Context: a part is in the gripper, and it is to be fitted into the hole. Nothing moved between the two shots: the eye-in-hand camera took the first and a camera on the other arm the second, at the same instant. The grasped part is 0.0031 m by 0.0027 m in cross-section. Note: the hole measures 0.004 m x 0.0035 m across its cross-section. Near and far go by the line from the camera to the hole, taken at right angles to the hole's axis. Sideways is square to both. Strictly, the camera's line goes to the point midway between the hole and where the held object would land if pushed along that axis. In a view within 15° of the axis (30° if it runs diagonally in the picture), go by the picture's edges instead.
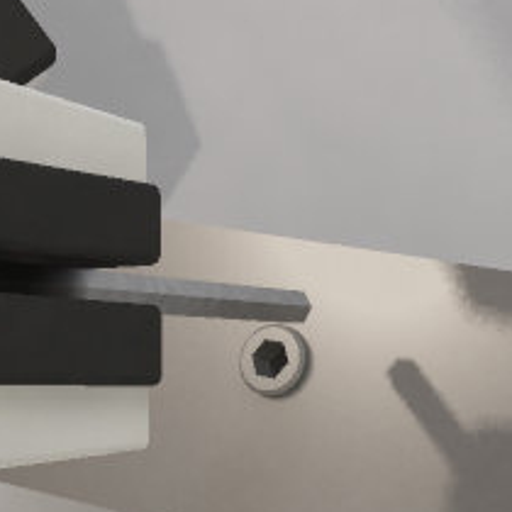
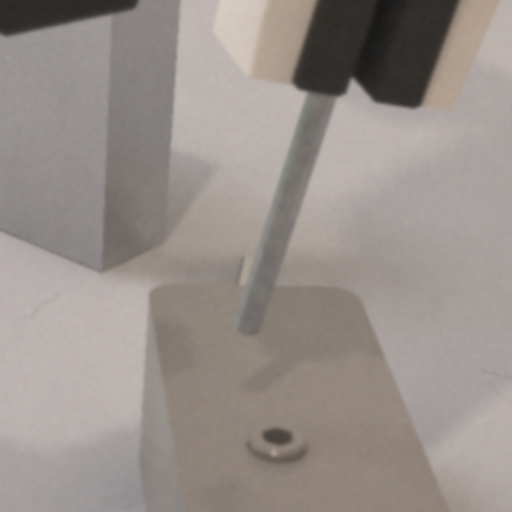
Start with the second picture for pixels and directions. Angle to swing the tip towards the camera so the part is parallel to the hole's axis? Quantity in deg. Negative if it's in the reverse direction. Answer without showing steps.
-1

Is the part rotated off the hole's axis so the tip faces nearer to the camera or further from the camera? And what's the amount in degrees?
nearer, 1°

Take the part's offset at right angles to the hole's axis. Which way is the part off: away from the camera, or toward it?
away

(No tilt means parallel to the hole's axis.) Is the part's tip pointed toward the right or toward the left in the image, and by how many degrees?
Toward the left, 11°

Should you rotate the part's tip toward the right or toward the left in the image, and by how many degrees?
Toward the right, 11°

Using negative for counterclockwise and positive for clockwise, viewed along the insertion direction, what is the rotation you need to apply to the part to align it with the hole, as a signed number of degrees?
+11°

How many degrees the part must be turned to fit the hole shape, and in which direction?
11° clockwise

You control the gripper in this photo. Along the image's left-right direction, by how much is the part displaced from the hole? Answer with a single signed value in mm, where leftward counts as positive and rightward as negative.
+5.0 mm

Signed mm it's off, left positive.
5.0 mm

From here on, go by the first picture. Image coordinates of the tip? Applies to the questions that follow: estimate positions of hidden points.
[297, 307]

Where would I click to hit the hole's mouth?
[269, 358]

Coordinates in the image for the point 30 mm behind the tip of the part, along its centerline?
[91, 289]

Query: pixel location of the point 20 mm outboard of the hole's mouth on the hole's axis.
[159, 309]

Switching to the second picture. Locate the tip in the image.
[245, 330]

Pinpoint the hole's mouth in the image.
[278, 436]

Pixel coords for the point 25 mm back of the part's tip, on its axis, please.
[312, 124]

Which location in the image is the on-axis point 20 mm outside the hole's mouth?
[297, 277]

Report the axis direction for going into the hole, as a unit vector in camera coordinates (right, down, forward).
[-0.08, 0.83, 0.55]

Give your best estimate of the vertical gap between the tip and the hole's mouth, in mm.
9.8 mm

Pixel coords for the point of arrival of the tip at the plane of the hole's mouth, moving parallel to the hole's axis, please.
[237, 404]

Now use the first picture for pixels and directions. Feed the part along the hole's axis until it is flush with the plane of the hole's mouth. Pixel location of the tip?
[345, 331]
